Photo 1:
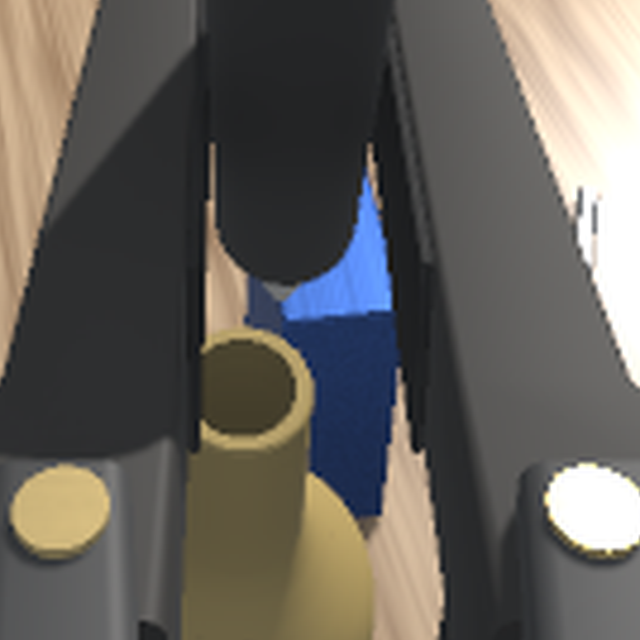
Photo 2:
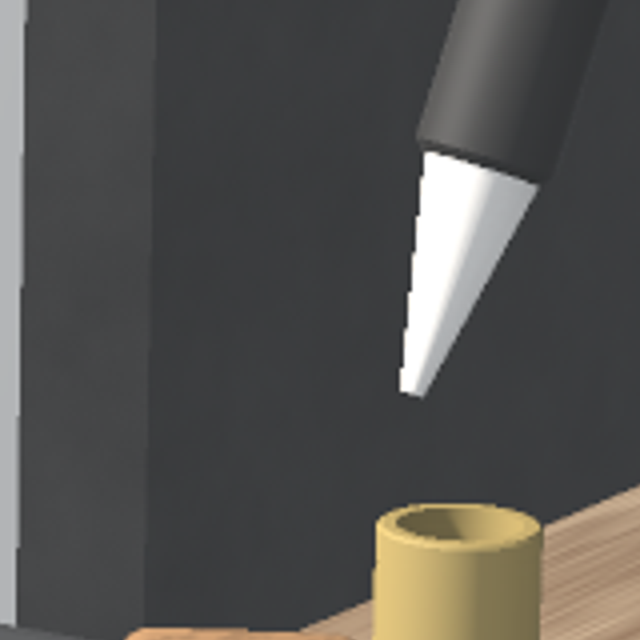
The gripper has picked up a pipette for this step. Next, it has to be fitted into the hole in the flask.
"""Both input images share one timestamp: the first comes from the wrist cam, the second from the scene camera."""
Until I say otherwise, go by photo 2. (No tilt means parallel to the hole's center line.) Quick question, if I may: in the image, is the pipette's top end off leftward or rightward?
It is off 15° rightward.
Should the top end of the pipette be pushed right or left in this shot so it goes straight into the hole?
Left.
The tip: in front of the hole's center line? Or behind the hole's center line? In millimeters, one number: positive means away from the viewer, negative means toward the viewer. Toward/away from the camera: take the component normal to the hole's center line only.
0.6
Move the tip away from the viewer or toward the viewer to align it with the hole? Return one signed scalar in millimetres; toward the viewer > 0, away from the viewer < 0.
0.6
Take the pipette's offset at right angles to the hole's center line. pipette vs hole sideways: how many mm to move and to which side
4.8 mm, right
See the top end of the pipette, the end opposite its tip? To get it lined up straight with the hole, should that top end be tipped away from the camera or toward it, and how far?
Toward the camera, 14 degrees.
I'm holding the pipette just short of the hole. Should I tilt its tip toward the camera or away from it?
Away from the camera.
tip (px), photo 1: (280, 290)
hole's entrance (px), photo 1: (242, 386)
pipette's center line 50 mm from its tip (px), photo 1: (293, 87)
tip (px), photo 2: (412, 393)
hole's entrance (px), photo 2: (460, 523)
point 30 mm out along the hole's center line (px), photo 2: (470, 207)
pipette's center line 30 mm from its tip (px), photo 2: (509, 83)
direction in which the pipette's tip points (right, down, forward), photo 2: [-0.30, 0.95, 0.01]
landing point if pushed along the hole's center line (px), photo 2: (407, 520)
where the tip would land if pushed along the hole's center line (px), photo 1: (276, 362)
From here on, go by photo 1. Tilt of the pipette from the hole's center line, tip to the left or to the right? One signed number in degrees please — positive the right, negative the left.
0
